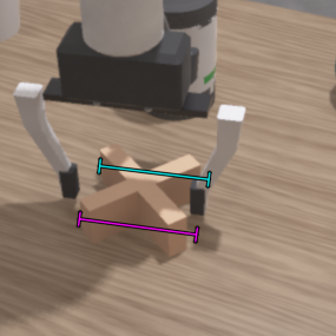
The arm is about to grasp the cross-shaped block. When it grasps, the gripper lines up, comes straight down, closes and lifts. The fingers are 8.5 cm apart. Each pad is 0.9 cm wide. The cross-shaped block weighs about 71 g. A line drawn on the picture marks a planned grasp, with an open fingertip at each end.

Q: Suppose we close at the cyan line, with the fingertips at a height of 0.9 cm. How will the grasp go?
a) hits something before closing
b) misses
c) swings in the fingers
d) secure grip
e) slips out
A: e
